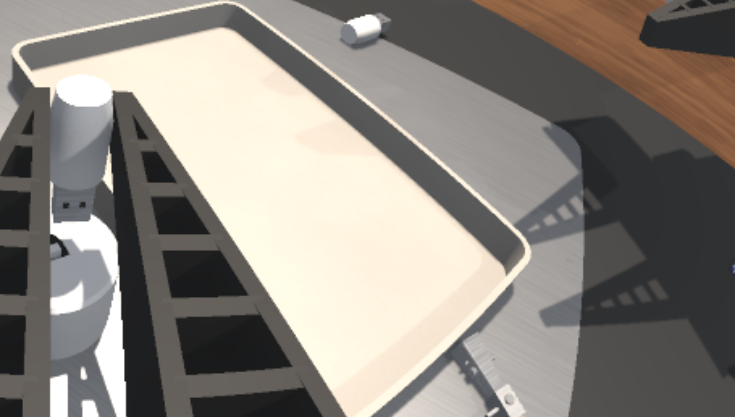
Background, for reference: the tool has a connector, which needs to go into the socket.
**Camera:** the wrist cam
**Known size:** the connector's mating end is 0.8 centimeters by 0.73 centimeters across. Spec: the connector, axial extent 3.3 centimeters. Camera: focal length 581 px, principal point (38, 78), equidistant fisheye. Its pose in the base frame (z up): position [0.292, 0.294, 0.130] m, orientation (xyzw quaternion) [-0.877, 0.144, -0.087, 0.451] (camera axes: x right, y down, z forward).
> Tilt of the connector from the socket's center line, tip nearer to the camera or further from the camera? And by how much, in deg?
0 degrees

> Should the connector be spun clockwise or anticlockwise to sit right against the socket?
anticlockwise

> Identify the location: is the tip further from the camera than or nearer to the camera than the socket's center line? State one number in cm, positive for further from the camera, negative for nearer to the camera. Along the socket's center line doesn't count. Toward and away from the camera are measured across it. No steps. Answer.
0.22

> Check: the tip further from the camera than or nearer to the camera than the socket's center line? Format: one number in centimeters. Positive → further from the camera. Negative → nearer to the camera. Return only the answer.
0.22

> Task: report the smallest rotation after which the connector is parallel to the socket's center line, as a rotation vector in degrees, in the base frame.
[-1, -1, 0]

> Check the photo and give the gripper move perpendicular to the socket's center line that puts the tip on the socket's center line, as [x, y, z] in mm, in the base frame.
[-4.9, -0.3, 0.0]

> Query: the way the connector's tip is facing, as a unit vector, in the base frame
[-0.02, 0.01, -1.00]

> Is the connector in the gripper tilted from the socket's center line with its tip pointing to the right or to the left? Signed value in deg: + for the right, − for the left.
-2

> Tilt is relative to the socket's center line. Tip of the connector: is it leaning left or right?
Left.

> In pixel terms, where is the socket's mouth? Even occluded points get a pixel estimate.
(47, 248)

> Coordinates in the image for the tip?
(69, 210)

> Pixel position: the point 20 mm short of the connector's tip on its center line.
(78, 142)

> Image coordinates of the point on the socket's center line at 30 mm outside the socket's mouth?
(51, 153)

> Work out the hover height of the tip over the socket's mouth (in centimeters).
1.13

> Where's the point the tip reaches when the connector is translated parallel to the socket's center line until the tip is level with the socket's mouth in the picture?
(66, 242)

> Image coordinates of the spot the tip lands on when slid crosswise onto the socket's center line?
(48, 216)
